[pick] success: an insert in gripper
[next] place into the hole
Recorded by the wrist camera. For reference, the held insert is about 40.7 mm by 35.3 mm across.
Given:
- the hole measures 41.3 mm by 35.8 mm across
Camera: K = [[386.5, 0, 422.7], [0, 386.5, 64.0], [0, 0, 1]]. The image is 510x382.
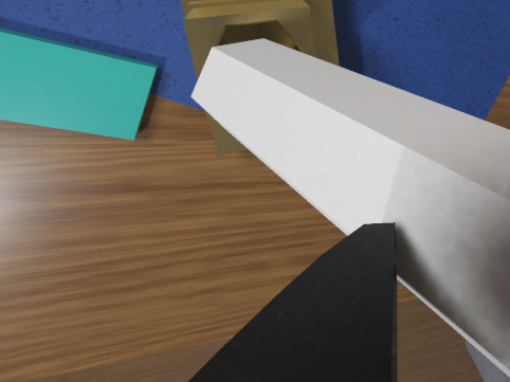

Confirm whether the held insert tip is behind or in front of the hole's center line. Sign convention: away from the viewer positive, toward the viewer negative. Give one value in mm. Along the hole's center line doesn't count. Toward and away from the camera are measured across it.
4

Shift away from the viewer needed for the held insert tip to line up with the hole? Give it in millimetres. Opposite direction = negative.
-4

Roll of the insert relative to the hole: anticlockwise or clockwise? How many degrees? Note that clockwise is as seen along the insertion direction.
2° clockwise

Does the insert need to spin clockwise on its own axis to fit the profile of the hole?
no

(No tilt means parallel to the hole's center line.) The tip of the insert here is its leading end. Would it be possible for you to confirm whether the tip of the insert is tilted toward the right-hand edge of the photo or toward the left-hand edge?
It is tilted toward the left-hand edge.

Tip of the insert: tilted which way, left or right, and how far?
22° to the left
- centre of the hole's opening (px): (258, 62)
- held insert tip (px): (245, 83)
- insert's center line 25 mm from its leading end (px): (271, 99)
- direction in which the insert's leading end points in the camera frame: [-0.71, -0.21, 0.67]
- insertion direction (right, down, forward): [-0.39, -0.27, 0.88]
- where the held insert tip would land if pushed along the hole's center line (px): (245, 71)
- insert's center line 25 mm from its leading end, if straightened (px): (244, 105)
